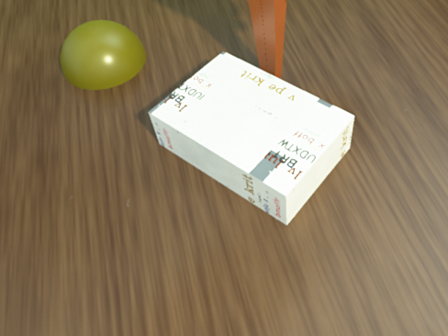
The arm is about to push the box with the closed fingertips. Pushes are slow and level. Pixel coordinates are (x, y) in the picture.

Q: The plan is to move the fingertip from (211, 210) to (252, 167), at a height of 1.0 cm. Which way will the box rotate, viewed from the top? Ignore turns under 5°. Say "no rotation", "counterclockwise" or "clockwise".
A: counterclockwise
